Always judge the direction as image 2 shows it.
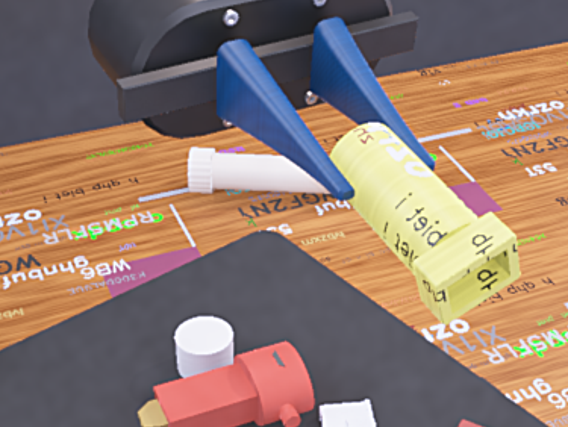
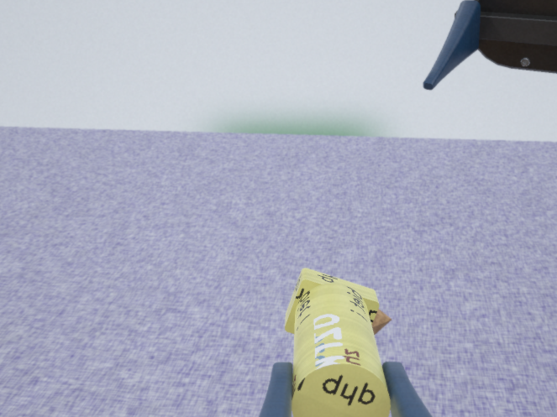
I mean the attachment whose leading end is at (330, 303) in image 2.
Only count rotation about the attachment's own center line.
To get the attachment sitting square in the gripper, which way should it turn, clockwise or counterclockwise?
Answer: Counterclockwise
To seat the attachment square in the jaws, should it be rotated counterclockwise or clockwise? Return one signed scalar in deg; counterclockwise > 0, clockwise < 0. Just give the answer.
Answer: 19
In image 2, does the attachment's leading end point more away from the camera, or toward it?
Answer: Away
